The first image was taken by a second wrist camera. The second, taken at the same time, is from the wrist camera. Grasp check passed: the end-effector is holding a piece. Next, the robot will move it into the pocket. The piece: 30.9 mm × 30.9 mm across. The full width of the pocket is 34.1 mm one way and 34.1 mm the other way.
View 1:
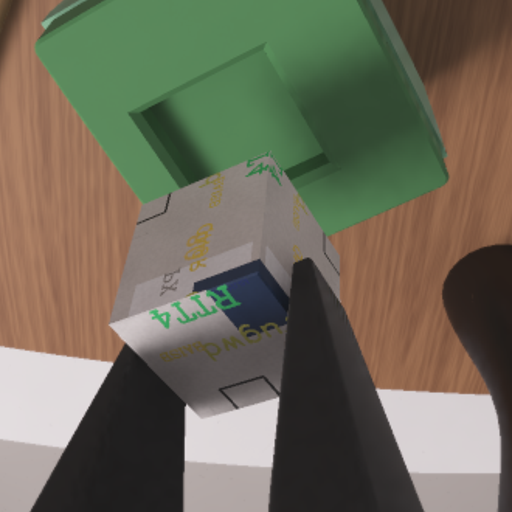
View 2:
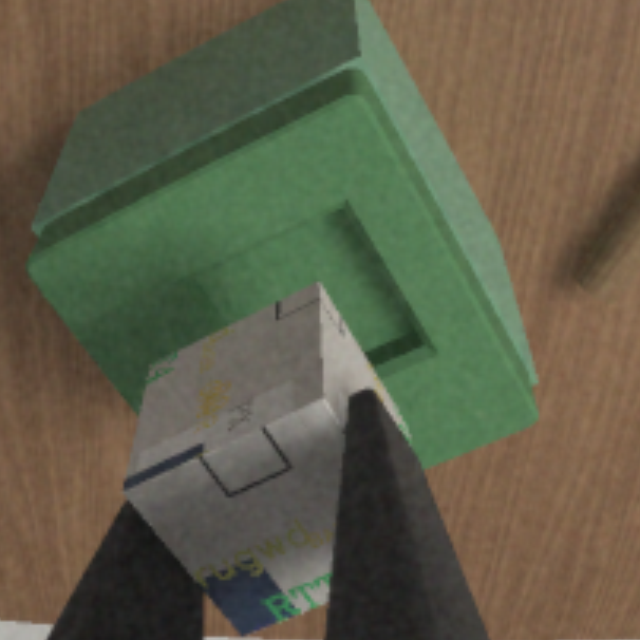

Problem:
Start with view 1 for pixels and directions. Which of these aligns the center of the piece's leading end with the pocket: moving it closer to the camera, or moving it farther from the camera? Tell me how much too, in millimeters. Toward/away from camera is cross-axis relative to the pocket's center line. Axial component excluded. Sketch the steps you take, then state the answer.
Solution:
View 1: leading end at (242, 230), pocket at (235, 141)
View 2: leading end at (281, 395), pocket at (305, 321)
Let g be the gap along the axis, d the offset away from view 1's camera, and s the offset to the right in view 1
s ≈ 3.5 mm
In view 1 it looks 18.5 mm out along the axis: 0.48 g + 0.88 d - 0.02 s = 18.5
In view 2 it looks 12.4 mm out along the axis: 0.55 g - 0.83 d - 0.05 s = 12.4
Solving: g = 30.0 mm, d = 4.7 mm
So: 4.7 mm closer

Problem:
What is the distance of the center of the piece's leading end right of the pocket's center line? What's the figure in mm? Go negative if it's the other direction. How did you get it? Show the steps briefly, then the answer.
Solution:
Leading end at (242, 230), pocket at (235, 141)
Gap along the axis ≈ 30.0 mm
Pushed straight in, it lands at (248, 159)
Its miss has a component of 14.5 px right
Scale that way ≈ 4.11 px/mm
Offset = 14.5 / 4.11 = 3.5 mm
So: +3.5

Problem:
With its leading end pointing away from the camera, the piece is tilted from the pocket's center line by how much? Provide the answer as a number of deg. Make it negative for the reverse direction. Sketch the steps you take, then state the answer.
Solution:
Leading end at (242, 230)
30 mm back along its center line: (228, 335)
If it were straight, that would be at (234, 324)
The difference has a component of 12.3 px farther from the camera
At about 4.01 px/mm, that's 12.3 / 4.01 = 3.1 mm
Its back end leans asin(3.1 / 30) = 6° that way, so its leading end points closer to the camera
So: -6

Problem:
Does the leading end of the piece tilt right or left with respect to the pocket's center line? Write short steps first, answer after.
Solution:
Leading end at (242, 230)
30 mm back along its center line: (228, 335)
If it were straight, that would be at (234, 324)
The difference has a component of 4.4 px left
At about 5.47 px/mm, that's 4.4 / 5.47 = 0.8 mm
Its back end leans asin(0.8 / 30) = 2° that way, so its leading end points right
So: Right
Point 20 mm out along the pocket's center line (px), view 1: (230, 185)
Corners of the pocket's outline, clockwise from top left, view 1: (138, 115), (263, 52), (330, 166), (211, 220)
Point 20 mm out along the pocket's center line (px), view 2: (302, 384)
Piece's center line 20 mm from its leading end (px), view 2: (280, 466)
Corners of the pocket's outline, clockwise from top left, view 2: (181, 289), (342, 212), (425, 351), (272, 416)
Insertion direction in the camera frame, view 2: [-0.02, -0.50, 0.87]
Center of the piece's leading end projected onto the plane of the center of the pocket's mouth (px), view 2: (289, 298)
